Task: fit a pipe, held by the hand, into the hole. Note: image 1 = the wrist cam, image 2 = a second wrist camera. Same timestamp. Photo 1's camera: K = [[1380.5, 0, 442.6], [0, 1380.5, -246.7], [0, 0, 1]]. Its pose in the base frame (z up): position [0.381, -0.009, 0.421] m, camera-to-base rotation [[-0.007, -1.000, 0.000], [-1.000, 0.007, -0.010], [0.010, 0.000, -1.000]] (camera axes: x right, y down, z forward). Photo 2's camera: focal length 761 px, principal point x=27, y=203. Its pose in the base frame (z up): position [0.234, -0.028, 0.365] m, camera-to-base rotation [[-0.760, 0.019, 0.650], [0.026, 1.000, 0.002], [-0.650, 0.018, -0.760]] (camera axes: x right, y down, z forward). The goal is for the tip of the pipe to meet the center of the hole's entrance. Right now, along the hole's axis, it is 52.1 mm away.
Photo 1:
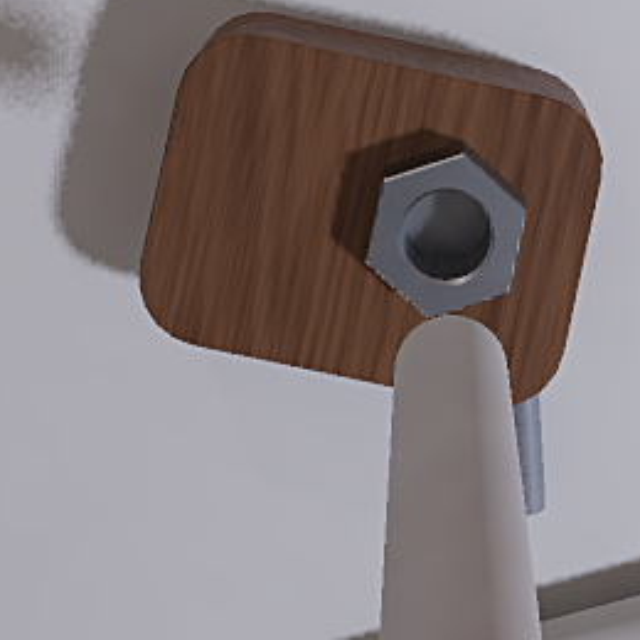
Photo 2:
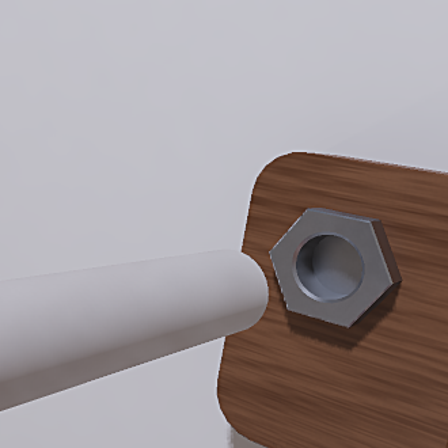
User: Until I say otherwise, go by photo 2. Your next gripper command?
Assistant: It's lined up and straight, so guide it straight in.
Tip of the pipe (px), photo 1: x=451, y=371
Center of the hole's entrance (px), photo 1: x=446, y=237
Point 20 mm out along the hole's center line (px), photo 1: x=448, y=281
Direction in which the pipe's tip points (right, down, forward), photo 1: [-0.01, 0.00, 1.00]
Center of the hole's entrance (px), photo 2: x=327, y=267
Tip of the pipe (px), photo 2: x=228, y=290
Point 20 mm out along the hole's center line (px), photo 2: x=294, y=274
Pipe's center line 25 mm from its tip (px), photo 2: x=158, y=306
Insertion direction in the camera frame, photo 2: [0.65, -0.02, 0.76]
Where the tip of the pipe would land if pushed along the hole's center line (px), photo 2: x=327, y=267
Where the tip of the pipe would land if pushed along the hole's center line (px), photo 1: x=446, y=237
